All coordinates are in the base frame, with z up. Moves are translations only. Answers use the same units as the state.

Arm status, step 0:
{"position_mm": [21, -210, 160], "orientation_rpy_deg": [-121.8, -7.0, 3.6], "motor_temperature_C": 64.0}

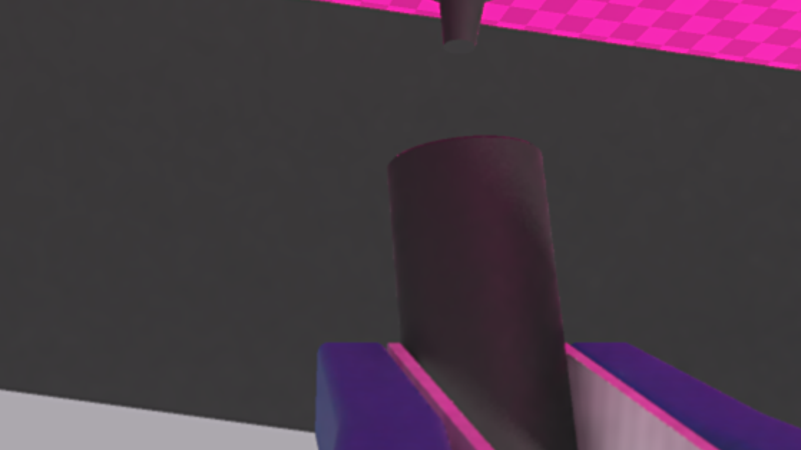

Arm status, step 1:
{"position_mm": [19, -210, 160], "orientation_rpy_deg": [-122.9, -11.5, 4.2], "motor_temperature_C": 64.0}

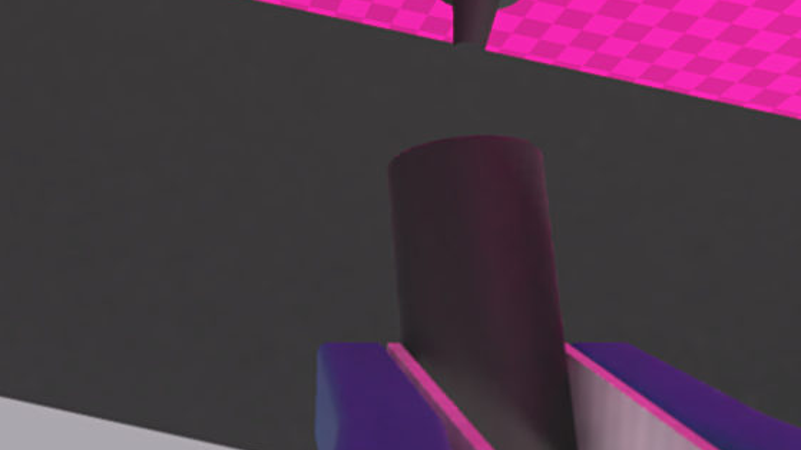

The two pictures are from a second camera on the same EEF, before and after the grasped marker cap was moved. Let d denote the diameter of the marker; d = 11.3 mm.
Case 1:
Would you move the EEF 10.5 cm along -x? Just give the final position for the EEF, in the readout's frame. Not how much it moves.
[-86, -210, 160]
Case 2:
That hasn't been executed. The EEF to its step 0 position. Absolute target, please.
[21, -210, 160]
